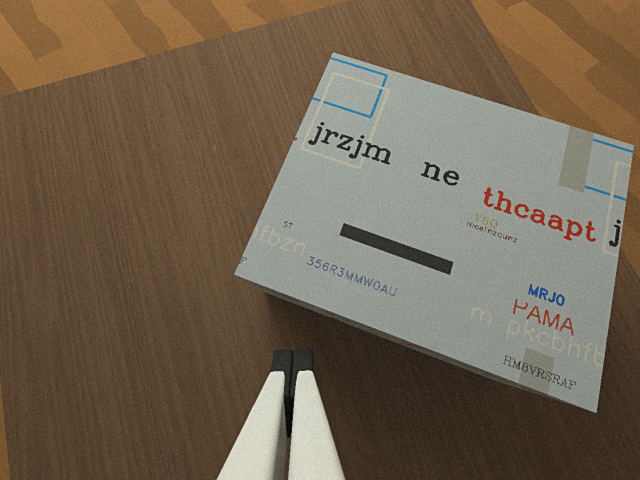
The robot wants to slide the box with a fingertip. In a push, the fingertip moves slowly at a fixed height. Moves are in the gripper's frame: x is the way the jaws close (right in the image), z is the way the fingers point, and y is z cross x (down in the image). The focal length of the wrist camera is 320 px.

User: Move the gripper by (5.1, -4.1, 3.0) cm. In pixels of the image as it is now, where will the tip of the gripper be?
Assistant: (410, 241)

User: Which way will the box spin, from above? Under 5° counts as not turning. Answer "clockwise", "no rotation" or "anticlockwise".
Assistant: no rotation

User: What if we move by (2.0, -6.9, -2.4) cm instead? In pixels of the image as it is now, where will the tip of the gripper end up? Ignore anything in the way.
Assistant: (356, 218)

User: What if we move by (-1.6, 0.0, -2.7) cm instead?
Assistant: (240, 432)

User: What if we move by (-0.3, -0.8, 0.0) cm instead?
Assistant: (286, 352)

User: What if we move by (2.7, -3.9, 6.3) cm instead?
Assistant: (347, 224)

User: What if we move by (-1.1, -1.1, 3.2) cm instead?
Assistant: (273, 301)

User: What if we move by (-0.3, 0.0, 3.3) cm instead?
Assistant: (292, 320)
